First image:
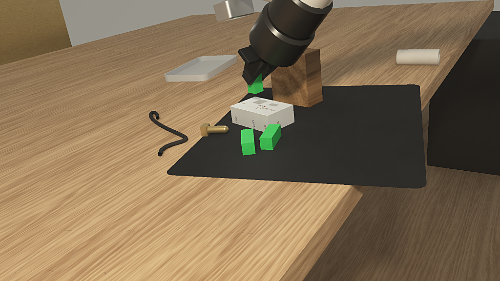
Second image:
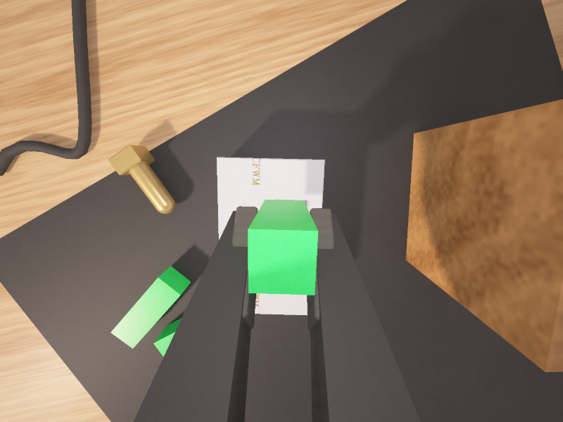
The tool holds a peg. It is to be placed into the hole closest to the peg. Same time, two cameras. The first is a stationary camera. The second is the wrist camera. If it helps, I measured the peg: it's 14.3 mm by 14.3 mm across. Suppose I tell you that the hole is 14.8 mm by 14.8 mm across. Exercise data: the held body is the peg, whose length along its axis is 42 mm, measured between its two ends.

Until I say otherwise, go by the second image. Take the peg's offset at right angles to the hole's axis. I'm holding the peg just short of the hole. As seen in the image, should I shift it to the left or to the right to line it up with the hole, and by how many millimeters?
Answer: To the right, 3.4 mm
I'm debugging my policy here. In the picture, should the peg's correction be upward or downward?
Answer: Downward
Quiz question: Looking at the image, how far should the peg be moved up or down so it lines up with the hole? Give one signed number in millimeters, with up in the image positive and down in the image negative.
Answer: -2.4 mm
